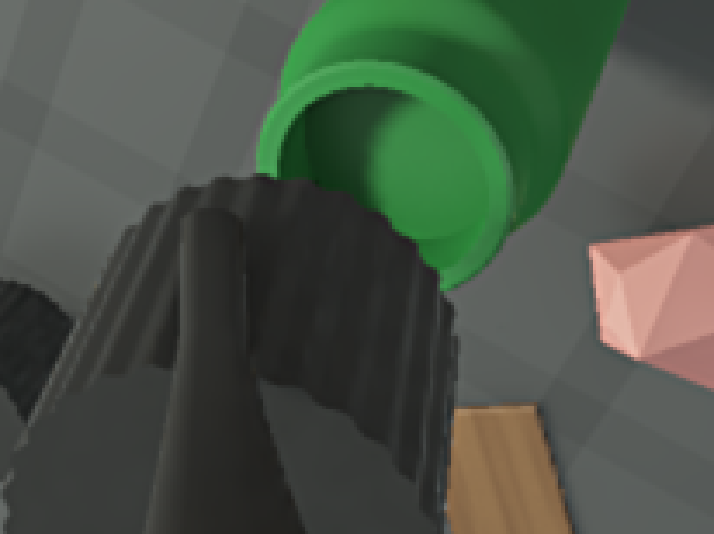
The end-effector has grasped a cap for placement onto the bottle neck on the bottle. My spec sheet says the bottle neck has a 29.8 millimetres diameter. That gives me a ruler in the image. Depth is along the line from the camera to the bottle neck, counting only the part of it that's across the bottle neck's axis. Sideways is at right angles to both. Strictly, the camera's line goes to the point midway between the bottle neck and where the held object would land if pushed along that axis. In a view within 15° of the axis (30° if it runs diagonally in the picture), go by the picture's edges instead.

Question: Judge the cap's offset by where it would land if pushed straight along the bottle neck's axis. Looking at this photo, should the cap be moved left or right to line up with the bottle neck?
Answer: It should be moved right.
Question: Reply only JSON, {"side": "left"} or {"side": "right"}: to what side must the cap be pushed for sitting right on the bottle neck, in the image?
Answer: {"side": "right"}
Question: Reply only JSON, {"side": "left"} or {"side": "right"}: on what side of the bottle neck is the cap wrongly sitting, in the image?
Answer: {"side": "left"}
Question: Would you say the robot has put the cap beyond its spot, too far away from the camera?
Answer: Yes
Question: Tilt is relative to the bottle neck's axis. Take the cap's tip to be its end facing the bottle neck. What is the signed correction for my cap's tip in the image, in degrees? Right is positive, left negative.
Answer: 10°
